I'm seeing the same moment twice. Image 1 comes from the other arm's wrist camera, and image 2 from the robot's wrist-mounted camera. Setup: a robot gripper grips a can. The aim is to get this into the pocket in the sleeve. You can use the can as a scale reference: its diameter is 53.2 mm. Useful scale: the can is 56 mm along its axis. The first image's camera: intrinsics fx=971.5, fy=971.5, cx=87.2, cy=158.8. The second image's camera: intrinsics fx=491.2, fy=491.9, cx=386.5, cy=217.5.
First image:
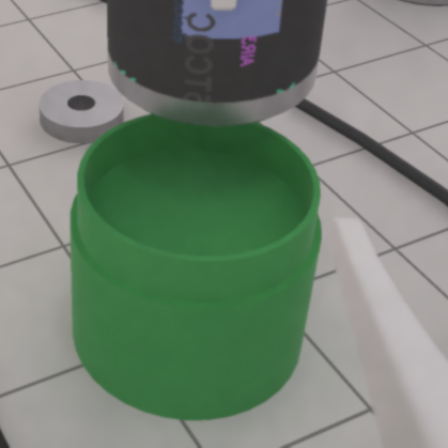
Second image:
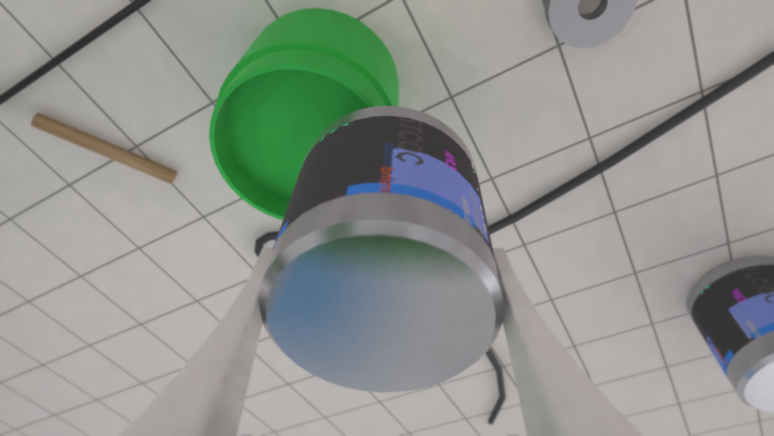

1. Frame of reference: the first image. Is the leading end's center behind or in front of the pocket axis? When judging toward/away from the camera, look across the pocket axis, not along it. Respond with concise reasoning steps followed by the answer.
The first image: leading end at (210, 71), pocket at (197, 178)
The second image: leading end at (389, 184), pocket at (300, 153)
Let g be the gap along the axis, d the offset away from the first image's camera, and s the offset to the right in the first image
s ≈ 1.1 mm
In the first image it looks 27.7 mm out along the axis: 0.79 g + 0.62 d = 27.7
In the second image it looks 28.2 mm across the axis (right is positive): 0.96 d + 0.3 s = 28.2
Solving: g = 12.3 mm, d = 29.0 mm
So: Behind
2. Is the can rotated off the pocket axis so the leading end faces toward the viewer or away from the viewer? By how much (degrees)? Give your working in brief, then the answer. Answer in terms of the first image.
If it were straight, the can would be seen about 58° from end-on
It's seen about 58° from end-on
Its tail end leans 58 - 58 = 0°
So: 0°
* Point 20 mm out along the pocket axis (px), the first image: (203, 109)
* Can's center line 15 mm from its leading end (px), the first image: (213, 20)
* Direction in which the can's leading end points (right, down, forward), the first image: [0.02, 0.79, 0.61]
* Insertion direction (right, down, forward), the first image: [0.01, 0.80, 0.61]
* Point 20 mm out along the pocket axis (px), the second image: (289, 187)
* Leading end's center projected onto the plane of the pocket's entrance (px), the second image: (390, 163)
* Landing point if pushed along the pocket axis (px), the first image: (207, 110)
